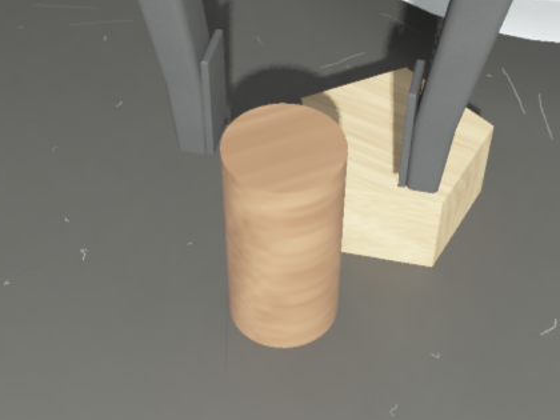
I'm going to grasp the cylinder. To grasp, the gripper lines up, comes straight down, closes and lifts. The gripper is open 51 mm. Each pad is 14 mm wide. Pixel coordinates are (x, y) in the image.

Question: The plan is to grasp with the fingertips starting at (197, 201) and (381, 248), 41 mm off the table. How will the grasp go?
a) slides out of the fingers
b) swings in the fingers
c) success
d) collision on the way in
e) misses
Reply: c
